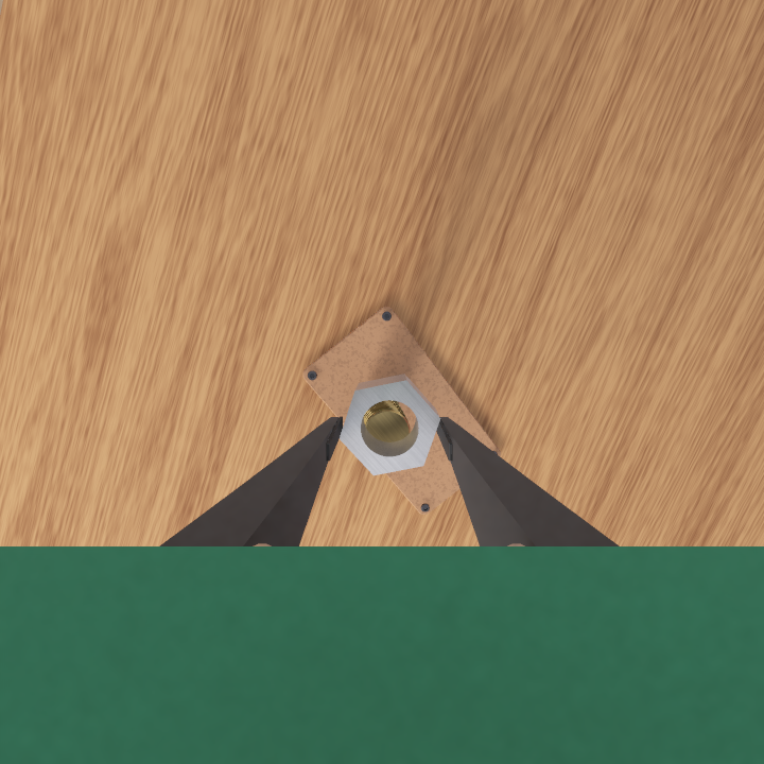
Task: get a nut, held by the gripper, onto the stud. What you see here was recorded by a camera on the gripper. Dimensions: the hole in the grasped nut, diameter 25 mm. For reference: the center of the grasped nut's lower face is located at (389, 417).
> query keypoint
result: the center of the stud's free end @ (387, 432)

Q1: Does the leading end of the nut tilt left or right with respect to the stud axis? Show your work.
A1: Leading end at (389, 417)
20 mm back along its center line: (389, 428)
If it were straight, that would be at (395, 430)
The difference has a component of 4.3 px left
At about 2.33 px/mm, that's 4.3 / 2.33 = 1.8 mm
Its back end leans asin(1.8 / 20) = 5° that way, so its leading end points right
Final answer: right
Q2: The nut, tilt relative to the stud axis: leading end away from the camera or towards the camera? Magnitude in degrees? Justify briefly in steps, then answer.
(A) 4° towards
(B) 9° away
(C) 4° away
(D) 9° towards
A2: If it were straight, the nut would be seen about 18° from end-on
It's seen about 14° from end-on
Its back end leans 18 - 14 = 4° towards the camera, so its leading end points away from the camera
Final answer: C
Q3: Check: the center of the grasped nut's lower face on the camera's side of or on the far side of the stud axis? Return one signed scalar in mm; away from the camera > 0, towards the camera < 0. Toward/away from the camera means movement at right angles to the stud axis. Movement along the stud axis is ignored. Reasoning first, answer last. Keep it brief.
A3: Leading end at (389, 417), stud at (387, 432)
Gap along the axis ≈ 4.4 mm
Pushed straight on, it lands at (388, 414)
Its miss has a component of 16.7 px towards the camera
Scale that way ≈ 1.94 px/mm
Offset = 16.7 / 1.94 = 8.6 mm
Final answer: -8.6
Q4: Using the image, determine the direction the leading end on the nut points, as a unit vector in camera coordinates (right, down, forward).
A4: [0.00, -0.14, 0.99]
